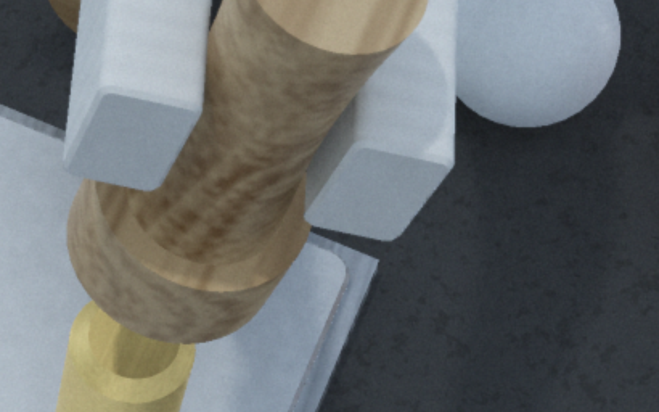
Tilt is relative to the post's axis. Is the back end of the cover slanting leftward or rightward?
It slants rightward.
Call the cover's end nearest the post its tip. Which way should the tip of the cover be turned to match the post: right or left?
Right
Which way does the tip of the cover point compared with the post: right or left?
Left
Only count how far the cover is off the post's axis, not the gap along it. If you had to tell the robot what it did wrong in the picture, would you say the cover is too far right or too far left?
I'd say it's too far right.
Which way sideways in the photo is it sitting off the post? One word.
right
